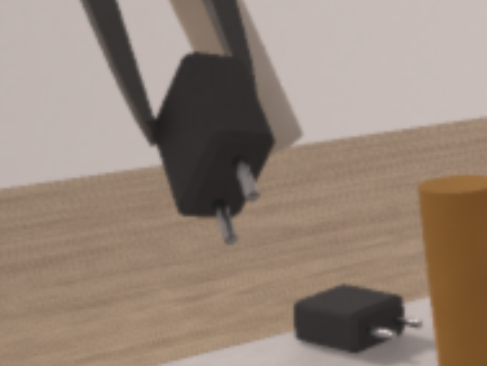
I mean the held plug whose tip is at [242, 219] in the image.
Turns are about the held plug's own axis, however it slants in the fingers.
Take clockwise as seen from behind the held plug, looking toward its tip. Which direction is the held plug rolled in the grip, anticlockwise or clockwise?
Anticlockwise
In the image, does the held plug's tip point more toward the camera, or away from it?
Toward
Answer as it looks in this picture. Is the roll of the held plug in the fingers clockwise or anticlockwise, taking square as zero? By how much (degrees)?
Clockwise, 28°
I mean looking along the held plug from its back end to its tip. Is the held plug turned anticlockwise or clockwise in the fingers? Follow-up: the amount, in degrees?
Anticlockwise, 28°
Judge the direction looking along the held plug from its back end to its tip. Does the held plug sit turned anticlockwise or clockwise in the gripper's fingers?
Anticlockwise
